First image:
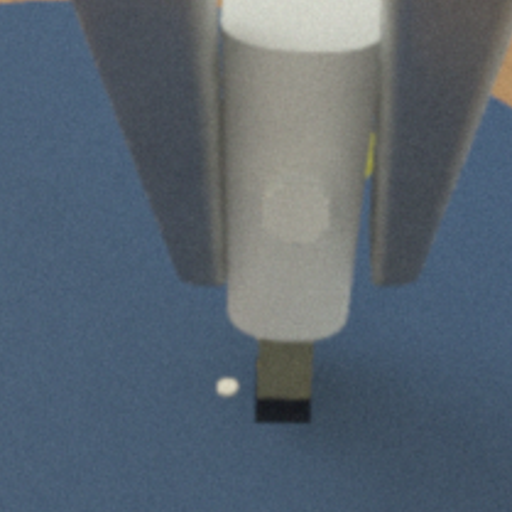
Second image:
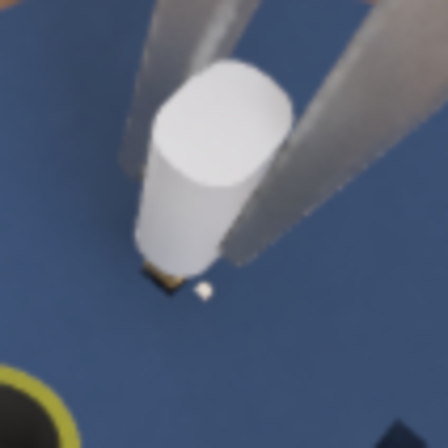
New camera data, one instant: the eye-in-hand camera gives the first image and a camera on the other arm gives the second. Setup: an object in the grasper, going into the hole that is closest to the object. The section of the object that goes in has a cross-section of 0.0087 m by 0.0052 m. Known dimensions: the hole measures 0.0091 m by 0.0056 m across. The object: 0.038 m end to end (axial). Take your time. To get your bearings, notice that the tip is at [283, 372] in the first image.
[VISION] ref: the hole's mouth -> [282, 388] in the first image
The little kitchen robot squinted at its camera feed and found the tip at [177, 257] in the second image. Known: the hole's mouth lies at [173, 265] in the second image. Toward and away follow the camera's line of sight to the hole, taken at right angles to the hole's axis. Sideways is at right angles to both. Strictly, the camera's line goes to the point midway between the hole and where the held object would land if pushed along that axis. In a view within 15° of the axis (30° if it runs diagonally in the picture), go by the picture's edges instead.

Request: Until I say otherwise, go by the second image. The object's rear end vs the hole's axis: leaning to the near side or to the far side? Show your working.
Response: If it were straight, the object would be seen about 37° from end-on
It's seen about 27° from end-on
Its rear end leans 37 - 27 = 10° to the near side, so its tip points to the far side
Answer: Near side
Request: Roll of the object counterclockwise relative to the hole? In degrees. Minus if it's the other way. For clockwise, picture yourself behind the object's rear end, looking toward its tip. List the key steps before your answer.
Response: Across its tip, its midline runs from [164, 246] to [191, 268]
Matched to the hole, that would run from [164, 246] to [191, 268]
So it's rolled about 0°
Answer: 0
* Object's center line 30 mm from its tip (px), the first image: [298, 95]
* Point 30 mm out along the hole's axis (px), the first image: [285, 151]
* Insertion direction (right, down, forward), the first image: [-0.01, 0.76, 0.65]
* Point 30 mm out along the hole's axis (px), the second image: [241, 142]
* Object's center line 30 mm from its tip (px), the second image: [213, 153]
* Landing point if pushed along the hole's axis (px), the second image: [172, 265]
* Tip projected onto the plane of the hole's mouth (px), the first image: [283, 388]
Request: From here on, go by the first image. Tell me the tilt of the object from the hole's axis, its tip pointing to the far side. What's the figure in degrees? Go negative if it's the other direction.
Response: -11
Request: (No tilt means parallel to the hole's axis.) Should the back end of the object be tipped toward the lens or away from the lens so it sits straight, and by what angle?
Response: Toward the lens, 11°
